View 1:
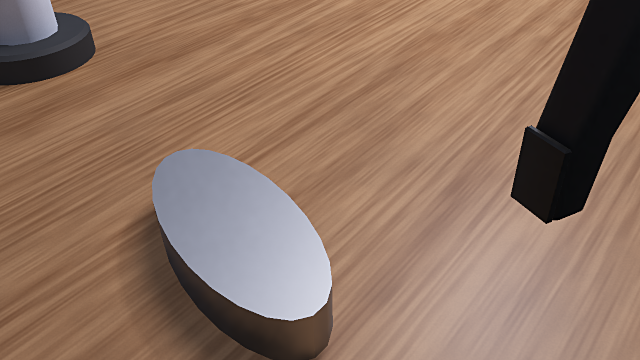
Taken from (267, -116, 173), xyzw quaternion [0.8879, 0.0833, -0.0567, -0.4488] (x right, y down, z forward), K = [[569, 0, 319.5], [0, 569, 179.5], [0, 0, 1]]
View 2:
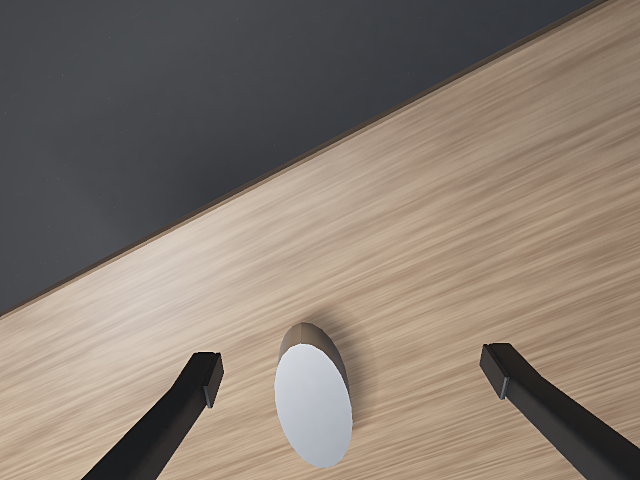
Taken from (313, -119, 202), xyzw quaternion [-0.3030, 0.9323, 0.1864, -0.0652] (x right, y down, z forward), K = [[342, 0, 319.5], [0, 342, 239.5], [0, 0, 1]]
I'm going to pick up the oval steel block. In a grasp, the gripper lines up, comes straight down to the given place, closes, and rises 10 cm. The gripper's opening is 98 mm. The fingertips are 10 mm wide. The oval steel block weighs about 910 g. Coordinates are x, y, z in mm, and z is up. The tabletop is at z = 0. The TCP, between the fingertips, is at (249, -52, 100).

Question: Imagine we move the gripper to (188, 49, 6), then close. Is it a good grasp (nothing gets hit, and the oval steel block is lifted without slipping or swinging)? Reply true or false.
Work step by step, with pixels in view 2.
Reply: Open fingertips: (256, 394) and (384, 390)
Their height above the table: 6 mm
Way in: clear.
The fingers overlap it by 17 mm from their tips.
Width at the pads: 53 mm
Once gripped, the pads press on it head-on.
Weight: about 910 g
Center of mass: (314, 398), 0 mm horizontally from the middle of where it's gripped
The pads can hold that.
Answer: true

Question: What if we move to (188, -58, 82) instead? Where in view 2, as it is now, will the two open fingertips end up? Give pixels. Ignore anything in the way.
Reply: (352, 386) and (562, 380)

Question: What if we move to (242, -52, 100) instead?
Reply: (238, 370) and (493, 362)

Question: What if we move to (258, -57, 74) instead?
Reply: (226, 303) and (449, 296)

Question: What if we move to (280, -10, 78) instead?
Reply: (129, 356) and (344, 349)
